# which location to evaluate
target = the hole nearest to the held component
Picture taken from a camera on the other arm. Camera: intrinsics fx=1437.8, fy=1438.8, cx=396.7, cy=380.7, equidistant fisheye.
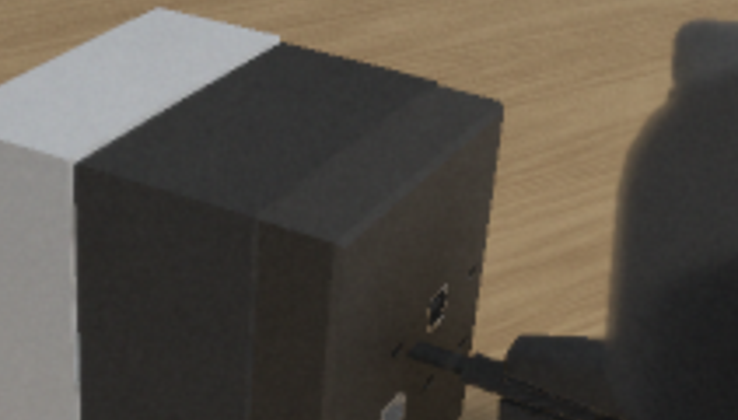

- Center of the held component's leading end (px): [413, 348]
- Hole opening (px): [397, 350]
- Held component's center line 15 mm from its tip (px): [480, 371]
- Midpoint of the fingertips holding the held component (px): [506, 380]
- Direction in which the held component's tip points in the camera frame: [-0.90, -0.31, 0.31]
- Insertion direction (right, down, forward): [-0.90, -0.31, 0.31]
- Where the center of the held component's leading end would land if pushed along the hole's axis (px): [402, 345]
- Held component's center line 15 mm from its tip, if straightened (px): [480, 371]
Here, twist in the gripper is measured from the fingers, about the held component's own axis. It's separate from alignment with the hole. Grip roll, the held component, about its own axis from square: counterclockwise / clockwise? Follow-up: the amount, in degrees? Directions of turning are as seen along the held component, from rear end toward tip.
Unclear from this view: somewhere between 58 deg clockwise and 7 deg counterclockwise. I'd look again from closer, or from another side.
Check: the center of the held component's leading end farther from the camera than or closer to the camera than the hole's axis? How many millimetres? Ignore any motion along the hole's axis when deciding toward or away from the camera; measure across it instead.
Unclear from this view: probably between 2.0 mm closer and 8.0 mm farther. I'd look again from closer, or from another side.
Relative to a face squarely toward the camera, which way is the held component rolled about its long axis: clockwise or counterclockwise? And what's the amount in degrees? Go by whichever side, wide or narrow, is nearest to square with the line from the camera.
Unclear from this view: somewhere between 22 deg counterclockwise and 87 deg counterclockwise. A closer look or another angle would help.
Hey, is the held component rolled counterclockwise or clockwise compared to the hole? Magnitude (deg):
Unclear from this view: somewhere between 29 deg clockwise and 36 deg counterclockwise. I'd look again from closer, or from another side.
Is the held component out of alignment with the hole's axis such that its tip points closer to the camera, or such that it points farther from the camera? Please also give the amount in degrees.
Can't tell exactly from this view: somewhere between 6 deg closer and 22 deg farther. A closer look or another angle would help.
